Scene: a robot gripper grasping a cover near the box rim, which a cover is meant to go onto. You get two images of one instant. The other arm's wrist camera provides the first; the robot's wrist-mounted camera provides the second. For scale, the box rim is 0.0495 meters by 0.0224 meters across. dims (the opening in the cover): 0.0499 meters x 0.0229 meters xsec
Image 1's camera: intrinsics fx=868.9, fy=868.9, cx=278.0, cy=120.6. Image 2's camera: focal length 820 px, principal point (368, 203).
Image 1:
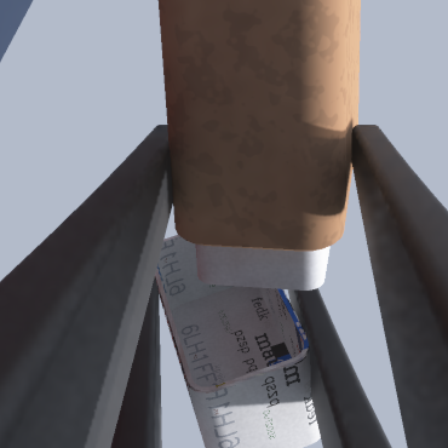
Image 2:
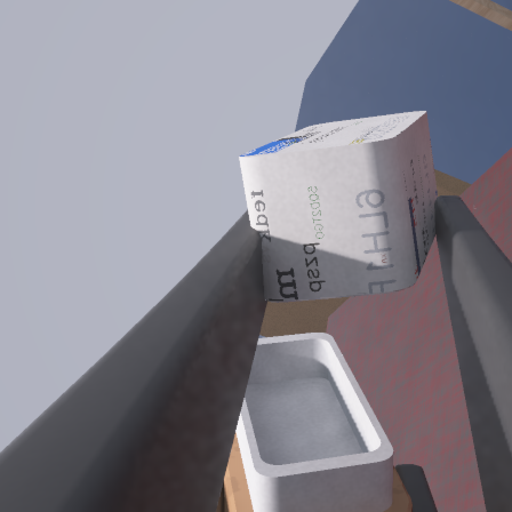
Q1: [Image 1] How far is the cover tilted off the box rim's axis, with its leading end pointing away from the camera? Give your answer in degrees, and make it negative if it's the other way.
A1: -6
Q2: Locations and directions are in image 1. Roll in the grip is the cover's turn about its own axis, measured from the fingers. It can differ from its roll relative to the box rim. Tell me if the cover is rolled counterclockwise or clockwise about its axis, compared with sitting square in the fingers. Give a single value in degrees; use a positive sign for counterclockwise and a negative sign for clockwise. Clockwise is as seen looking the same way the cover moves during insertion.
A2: -10
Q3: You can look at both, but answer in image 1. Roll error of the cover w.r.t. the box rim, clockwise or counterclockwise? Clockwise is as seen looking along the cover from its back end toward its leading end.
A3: Clockwise
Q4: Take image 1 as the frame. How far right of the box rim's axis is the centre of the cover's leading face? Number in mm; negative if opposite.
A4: -12.1
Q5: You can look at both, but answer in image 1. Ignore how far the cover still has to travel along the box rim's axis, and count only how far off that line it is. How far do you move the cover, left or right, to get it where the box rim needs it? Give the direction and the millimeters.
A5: 12.1 mm right
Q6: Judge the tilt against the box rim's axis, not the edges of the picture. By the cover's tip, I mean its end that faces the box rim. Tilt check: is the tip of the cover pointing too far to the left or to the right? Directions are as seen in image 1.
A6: left
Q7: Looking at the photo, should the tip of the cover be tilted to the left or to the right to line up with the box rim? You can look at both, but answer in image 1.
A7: To the right.
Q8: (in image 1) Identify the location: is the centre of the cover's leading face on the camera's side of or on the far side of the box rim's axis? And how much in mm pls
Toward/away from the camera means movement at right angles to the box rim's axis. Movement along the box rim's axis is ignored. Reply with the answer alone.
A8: 8.6 mm to the far side
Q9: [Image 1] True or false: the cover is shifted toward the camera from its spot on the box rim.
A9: False
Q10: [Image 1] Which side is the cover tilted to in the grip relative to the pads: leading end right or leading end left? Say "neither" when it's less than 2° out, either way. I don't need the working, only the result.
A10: Left
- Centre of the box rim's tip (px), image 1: (277, 216)
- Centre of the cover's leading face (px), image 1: (221, 293)
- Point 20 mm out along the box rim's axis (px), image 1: (279, 301)
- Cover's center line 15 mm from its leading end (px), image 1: (234, 344)
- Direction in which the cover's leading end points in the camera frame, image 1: [-0.15, -0.86, -0.49]
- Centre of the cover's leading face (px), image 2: (363, 255)
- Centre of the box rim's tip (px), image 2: (299, 392)
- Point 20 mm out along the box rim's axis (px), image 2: (297, 290)
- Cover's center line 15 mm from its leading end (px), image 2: (351, 176)
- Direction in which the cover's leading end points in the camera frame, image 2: [0.14, 0.98, 0.17]
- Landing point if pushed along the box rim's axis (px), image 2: (362, 368)
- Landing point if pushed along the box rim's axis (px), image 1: (216, 198)
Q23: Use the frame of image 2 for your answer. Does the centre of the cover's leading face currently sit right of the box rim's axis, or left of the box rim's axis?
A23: Right
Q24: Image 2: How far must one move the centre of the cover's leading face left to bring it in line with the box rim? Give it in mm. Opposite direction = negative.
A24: +11.8
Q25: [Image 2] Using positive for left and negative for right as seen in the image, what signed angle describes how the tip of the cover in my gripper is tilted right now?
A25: -8°
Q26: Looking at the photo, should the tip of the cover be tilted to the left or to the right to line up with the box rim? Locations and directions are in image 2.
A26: To the left.
